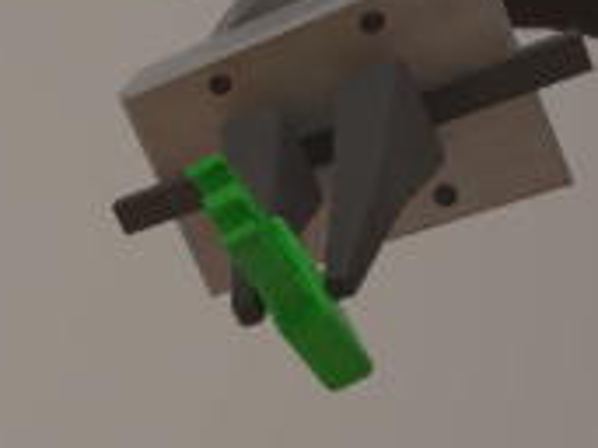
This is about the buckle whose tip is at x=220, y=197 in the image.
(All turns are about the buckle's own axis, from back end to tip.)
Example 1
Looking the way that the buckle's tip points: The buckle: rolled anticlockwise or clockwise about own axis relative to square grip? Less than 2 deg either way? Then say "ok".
Clockwise

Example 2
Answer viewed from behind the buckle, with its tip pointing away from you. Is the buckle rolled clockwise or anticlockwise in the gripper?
Clockwise

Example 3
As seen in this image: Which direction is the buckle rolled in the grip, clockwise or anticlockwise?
Anticlockwise
